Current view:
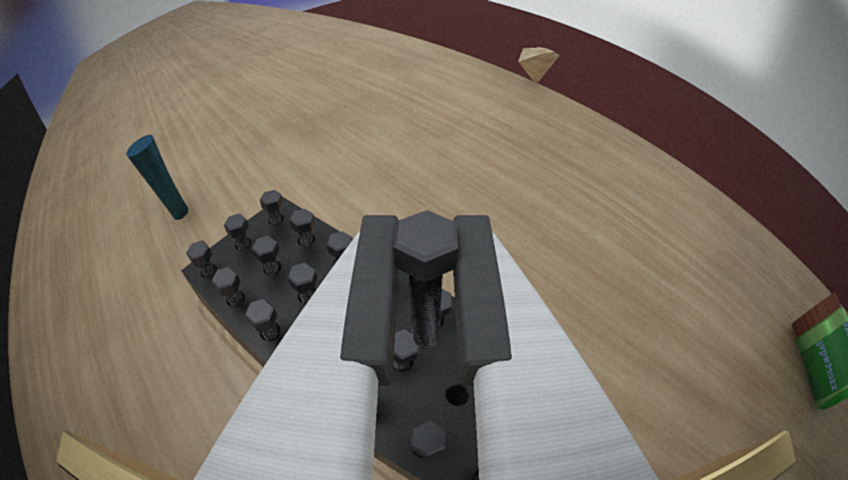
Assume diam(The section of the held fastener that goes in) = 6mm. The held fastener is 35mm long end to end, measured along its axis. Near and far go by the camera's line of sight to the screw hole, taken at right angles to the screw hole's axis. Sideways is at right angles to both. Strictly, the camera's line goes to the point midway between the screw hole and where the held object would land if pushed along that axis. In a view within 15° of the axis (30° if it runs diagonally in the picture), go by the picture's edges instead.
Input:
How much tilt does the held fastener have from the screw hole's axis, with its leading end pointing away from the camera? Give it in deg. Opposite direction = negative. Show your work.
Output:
Leading end at [425, 337]
30 mm back along its center line: [425, 252]
If it were straight, that would be at [444, 250]
The difference has a component of 7.9 px towards the camera
At about 4.71 px/mm, that's 7.9 / 4.71 = 1.7 mm
Its rear end leans asin(1.7 / 30) = 3° that way, so its leading end points away from the camera
So: 3
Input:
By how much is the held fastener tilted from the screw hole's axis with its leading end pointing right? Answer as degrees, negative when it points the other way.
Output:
5
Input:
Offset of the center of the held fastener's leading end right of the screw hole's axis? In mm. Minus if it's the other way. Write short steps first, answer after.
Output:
Leading end at [425, 337], screw hole at [457, 394]
Gap along the axis ≈ 39.2 mm
Pushed straight in, it lands at [413, 390]
Its miss has a component of 41.7 px left
Scale that way ≈ 3.02 px/mm
Offset = 41.7 / 3.02 = 13.8 mm
So: -13.8
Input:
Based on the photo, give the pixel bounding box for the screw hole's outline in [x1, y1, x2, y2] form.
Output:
[446, 384, 468, 404]
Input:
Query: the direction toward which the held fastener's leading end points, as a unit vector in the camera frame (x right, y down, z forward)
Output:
[0.00, 0.70, 0.72]
